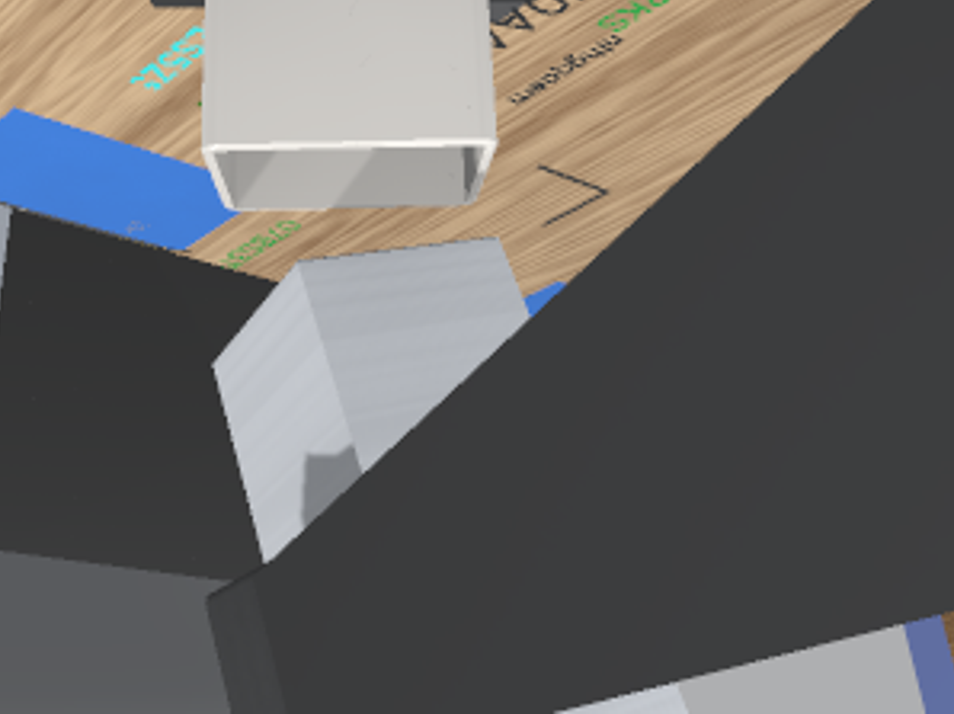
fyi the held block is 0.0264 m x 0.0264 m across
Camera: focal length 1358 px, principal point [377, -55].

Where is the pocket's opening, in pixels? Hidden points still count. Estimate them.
[350, 180]

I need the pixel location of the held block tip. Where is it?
[353, 298]

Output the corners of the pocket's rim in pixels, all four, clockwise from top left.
[212, 151], [486, 145], [465, 204], [234, 209]

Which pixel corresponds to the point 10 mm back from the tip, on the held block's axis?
[379, 380]

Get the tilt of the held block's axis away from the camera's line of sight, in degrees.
71

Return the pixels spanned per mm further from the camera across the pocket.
2.1

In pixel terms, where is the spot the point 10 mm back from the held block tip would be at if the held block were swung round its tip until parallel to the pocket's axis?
[354, 388]

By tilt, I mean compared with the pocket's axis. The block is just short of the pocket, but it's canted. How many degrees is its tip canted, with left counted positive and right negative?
+17°

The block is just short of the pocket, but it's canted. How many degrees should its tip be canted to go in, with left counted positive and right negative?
-17°

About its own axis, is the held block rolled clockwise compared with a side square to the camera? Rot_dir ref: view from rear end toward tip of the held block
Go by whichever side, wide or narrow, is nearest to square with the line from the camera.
yes

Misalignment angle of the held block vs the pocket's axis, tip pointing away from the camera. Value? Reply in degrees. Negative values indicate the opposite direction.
+11

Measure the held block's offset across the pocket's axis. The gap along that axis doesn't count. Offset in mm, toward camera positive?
-12.0 mm

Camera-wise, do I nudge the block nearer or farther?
nearer

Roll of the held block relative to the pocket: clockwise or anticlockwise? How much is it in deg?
27° clockwise

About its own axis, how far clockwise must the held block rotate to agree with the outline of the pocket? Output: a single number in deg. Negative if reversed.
-27

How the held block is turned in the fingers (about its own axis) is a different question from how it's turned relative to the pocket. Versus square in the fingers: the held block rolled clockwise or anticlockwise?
anticlockwise
